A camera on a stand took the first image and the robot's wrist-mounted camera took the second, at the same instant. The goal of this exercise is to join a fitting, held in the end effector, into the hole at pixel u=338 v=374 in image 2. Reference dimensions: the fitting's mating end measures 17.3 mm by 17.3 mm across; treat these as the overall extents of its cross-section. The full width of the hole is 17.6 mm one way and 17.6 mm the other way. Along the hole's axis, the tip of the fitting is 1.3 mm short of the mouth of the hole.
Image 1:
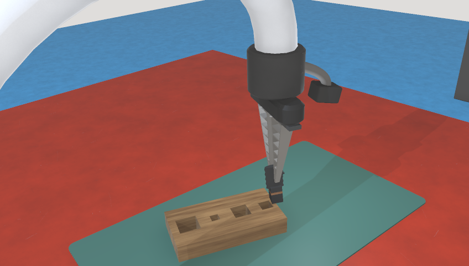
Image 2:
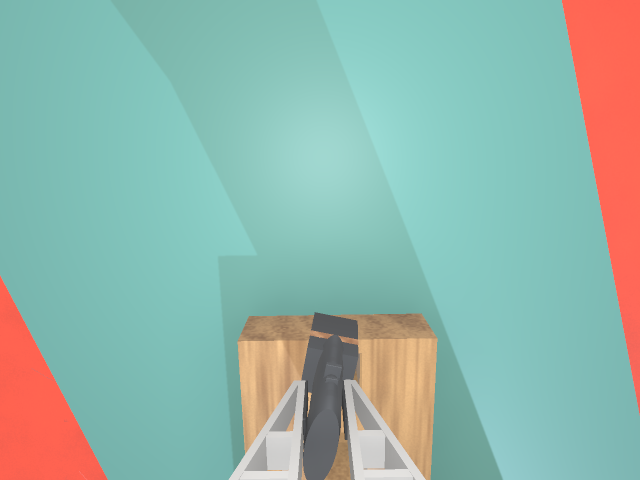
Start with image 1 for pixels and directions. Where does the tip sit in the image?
(276, 200)
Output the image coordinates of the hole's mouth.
(265, 204)
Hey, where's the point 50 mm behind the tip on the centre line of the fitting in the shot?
(273, 171)
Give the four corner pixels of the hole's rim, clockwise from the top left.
(257, 202), (268, 200), (273, 206), (262, 209)
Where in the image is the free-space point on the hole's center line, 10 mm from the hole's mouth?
(265, 199)
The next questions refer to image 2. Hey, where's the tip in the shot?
(332, 334)
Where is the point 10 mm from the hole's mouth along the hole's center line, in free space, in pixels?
(339, 388)
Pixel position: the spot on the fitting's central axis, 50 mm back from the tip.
(323, 423)
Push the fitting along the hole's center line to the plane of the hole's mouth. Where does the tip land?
(332, 332)
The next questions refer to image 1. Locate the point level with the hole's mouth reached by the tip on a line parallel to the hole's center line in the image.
(276, 200)
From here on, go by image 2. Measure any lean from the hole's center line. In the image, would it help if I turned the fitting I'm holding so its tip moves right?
No
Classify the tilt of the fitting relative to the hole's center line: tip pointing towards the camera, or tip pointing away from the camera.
towards
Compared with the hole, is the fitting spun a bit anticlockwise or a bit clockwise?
clockwise
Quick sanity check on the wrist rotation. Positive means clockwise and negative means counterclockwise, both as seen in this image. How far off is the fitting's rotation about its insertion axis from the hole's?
11.0°
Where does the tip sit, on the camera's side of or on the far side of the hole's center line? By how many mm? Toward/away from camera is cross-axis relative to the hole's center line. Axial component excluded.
camera's side, 18.9 mm
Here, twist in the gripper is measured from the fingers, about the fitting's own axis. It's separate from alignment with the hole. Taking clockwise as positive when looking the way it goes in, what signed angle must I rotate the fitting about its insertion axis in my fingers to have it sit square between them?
-10.9°
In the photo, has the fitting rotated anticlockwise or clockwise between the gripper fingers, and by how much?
It has rotated 10.9° clockwise between the fingers.
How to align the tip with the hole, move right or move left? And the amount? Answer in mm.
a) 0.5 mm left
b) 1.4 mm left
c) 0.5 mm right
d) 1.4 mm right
d
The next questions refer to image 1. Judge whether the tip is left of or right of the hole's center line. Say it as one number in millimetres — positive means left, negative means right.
-15.9
